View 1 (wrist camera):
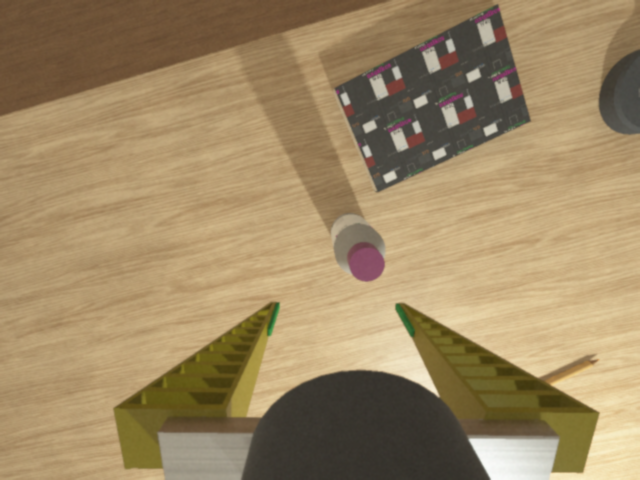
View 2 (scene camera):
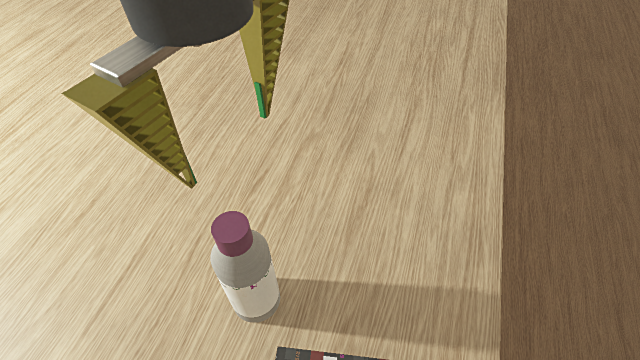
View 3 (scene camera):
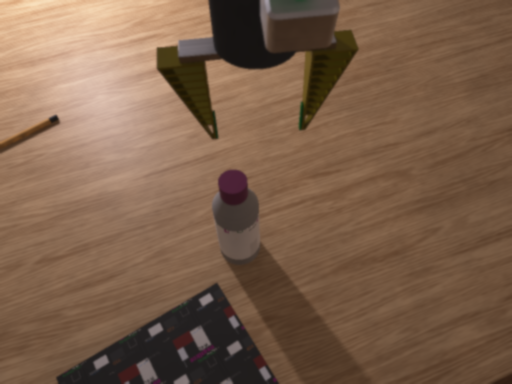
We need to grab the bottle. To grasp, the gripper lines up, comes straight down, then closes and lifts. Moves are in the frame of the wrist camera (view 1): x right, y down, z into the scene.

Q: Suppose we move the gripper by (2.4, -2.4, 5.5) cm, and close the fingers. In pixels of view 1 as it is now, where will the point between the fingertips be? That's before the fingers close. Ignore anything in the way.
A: (363, 259)

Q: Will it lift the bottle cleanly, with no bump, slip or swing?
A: Yes

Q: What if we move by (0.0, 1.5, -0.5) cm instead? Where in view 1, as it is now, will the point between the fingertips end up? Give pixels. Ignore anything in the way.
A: (337, 333)

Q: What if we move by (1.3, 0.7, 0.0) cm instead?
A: (358, 317)
